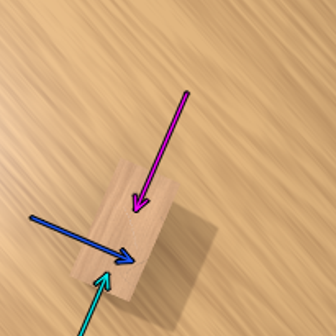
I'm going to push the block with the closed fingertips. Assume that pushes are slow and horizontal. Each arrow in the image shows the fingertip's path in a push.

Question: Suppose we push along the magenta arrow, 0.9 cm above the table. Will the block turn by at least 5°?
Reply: No.
